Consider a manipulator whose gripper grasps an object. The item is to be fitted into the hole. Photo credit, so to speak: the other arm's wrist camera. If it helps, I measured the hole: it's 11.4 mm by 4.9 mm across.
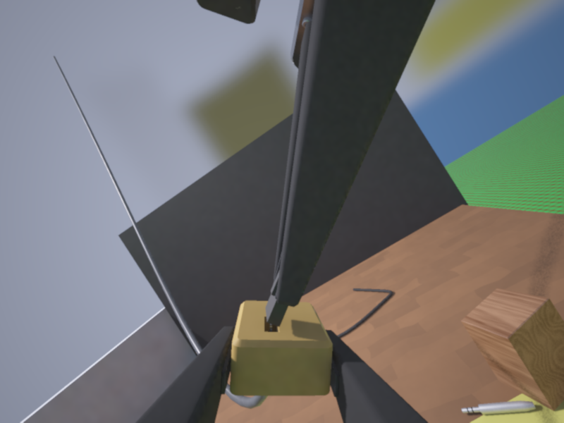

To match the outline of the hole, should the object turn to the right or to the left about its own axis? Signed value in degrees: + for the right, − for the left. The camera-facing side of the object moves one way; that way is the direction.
-3

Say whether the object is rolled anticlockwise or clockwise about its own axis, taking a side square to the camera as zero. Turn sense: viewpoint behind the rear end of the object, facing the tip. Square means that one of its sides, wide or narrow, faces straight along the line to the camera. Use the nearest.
anticlockwise

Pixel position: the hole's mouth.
(271, 323)

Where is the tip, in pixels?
(271, 317)

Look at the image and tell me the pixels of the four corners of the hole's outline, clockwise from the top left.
(264, 316), (277, 316), (279, 332), (264, 331)

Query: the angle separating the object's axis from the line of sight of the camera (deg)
68°

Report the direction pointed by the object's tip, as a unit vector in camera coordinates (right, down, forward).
[-0.39, 0.92, 0.00]

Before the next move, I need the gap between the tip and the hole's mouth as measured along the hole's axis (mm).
2.2 mm

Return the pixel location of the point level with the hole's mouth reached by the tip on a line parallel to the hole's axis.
(271, 323)
